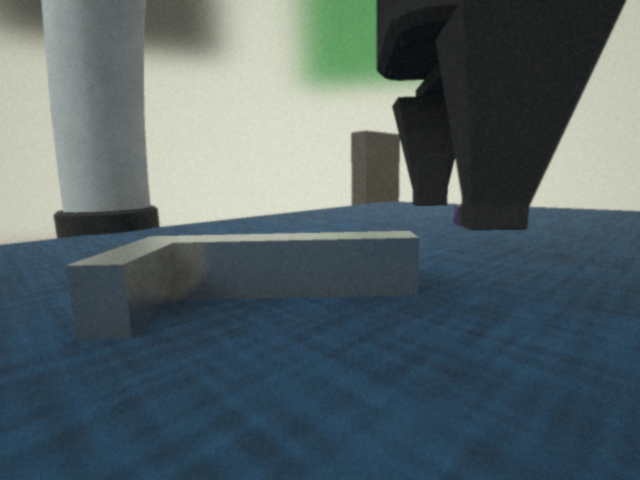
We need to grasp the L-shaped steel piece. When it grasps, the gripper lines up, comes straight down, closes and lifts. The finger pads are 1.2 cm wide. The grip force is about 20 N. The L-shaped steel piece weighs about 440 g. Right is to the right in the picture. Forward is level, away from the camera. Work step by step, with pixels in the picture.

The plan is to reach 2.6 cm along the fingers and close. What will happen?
Open fingertips: (480, 309) and (430, 258)
Their height above the table: 0.6 cm
Way in: clear.
Between the pads: nothing. They close 0.7 cm to the side of it.
Answer: The fingers miss it, and close on air.
